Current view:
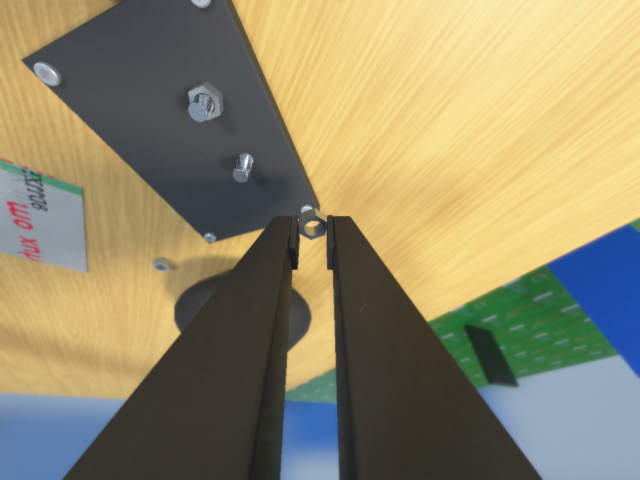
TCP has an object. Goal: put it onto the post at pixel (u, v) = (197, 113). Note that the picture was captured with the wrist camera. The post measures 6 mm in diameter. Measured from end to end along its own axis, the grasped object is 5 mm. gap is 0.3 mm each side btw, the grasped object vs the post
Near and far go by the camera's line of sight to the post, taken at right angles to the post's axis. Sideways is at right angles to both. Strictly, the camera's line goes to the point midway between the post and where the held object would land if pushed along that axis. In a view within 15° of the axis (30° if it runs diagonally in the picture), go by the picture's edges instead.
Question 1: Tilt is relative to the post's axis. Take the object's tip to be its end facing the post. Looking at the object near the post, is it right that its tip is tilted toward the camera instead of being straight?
No

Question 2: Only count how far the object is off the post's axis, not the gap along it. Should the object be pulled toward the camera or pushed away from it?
pulled

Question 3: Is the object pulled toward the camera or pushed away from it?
pushed

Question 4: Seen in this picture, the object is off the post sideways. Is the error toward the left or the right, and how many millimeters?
Toward the right, 45 mm

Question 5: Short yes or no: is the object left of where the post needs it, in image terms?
No
